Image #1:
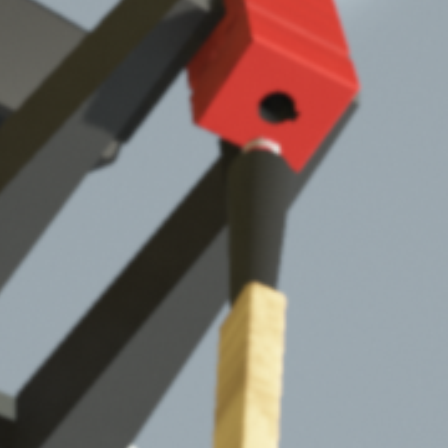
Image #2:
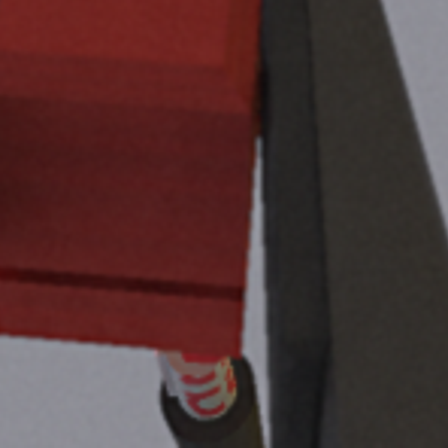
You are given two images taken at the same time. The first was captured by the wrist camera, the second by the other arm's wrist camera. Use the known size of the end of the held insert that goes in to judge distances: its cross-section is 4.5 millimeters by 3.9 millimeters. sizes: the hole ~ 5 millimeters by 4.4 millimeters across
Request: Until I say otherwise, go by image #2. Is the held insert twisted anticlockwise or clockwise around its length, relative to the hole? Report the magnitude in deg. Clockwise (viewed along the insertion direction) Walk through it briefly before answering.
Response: Across its tip, its midline runs from (161, 347) to (229, 352)
Matched to the hole, that would run from (160, 349) to (229, 349)
So it's rolled about 4° anticlockwise
Final answer: anticlockwise, 4°

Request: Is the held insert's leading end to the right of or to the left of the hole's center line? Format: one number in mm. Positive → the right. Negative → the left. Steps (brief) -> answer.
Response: Tip at (194, 349), hole at (131, 248)
Gap along the axis ≈ 11.5 mm
Pushed straight in, it lands at (194, 248)
Its miss has a component of 63.1 px to the right
Scale that way ≈ 16.78 px/mm
Offset = 63.1 / 16.78 = 3.8 mm
Final answer: 3.8

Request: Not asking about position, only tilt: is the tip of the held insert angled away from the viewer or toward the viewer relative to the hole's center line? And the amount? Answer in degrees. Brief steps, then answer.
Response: Tip at (194, 349)
10 mm back along its center line: (218, 426)
If it were straight, that would be at (195, 426)
The difference has a component of 2.7 px toward the viewer
At about 14.48 px/mm, that's 2.7 / 14.48 = 0.2 mm
Its rear end leans asin(0.2 / 10) = 1° that way, so its tip points away from the viewer
Final answer: away, 1°

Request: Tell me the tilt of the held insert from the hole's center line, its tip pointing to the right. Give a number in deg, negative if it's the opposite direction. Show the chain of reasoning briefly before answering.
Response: Tip at (194, 349)
10 mm back along its center line: (218, 426)
If it were straight, that would be at (195, 426)
The difference has a component of 23.5 px to the right
At about 14.64 px/mm, that's 23.5 / 14.64 = 1.6 mm
Its rear end leans asin(1.6 / 10) = 9° that way, so its tip points to the left
Final answer: -9
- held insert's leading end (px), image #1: (260, 152)
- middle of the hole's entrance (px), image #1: (276, 107)
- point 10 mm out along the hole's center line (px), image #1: (287, 159)
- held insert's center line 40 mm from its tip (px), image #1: (246, 404)
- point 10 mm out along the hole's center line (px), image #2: (135, 336)
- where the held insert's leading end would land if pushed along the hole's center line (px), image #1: (249, 92)
